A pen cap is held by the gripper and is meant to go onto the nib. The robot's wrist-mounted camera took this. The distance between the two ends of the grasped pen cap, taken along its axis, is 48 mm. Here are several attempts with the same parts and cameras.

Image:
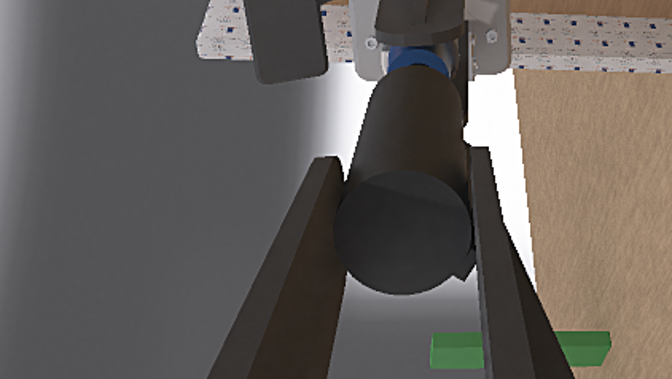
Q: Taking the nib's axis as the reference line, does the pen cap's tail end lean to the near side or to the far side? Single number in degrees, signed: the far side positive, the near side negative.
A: 0
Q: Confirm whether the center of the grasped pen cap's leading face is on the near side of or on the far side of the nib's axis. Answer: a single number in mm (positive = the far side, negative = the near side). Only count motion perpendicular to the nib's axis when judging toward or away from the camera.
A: 0.0
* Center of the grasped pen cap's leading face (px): (415, 109)
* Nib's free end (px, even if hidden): (416, 94)
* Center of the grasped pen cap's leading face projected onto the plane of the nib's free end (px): (416, 94)

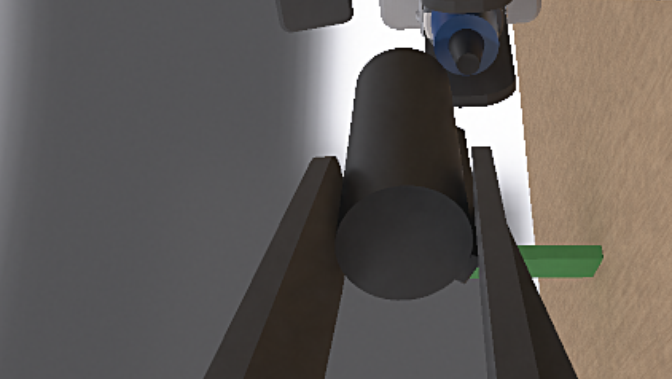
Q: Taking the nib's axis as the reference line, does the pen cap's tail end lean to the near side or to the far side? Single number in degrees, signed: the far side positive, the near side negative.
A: 1
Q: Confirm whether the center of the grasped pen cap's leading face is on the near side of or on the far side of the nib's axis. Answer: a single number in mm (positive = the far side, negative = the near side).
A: 3.5
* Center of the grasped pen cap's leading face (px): (403, 90)
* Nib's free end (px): (468, 64)
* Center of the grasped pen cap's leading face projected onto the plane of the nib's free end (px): (404, 80)

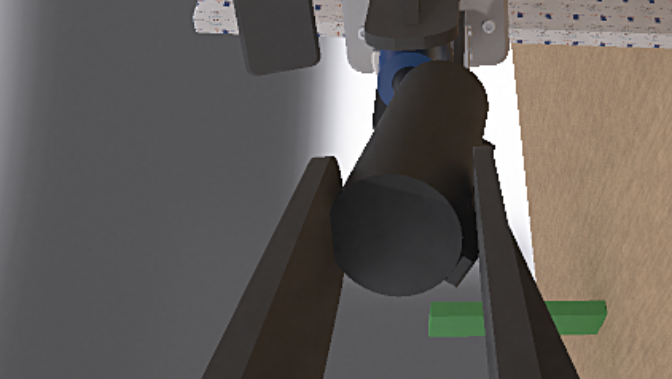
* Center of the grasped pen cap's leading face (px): (442, 103)
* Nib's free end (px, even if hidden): (408, 102)
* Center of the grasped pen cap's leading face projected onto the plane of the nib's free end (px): (442, 101)

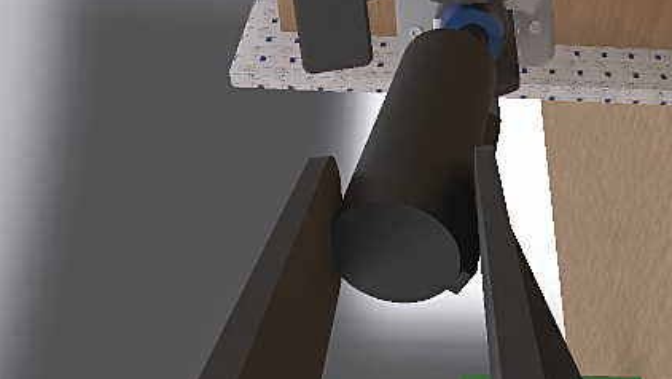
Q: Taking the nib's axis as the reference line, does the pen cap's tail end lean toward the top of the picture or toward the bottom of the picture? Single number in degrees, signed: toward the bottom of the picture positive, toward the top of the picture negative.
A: 18
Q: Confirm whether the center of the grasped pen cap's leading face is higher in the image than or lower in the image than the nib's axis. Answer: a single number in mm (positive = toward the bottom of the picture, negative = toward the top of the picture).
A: 0.6
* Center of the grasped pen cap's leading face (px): (448, 69)
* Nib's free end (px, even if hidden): (471, 50)
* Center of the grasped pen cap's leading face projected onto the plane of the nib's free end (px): (450, 53)

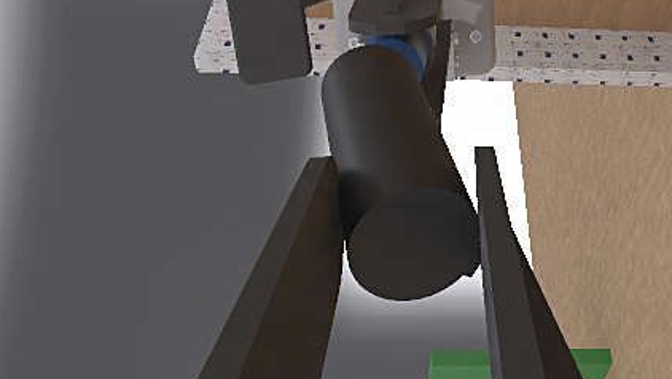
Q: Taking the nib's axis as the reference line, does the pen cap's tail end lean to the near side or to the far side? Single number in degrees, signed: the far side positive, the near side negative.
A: 6
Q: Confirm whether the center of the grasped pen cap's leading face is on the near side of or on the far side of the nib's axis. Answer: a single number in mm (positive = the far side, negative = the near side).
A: -1.6
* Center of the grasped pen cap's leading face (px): (369, 87)
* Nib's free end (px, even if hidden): (388, 83)
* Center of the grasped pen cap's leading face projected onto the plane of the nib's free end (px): (374, 72)

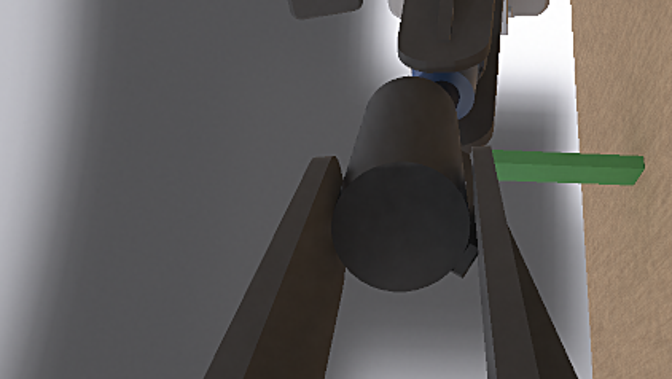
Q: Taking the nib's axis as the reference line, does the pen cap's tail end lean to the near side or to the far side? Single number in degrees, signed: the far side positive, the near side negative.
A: -18
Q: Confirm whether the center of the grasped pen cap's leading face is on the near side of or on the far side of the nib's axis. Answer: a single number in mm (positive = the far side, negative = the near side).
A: -1.8
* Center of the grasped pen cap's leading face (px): (410, 121)
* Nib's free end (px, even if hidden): (438, 124)
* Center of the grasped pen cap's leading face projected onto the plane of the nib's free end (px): (412, 112)
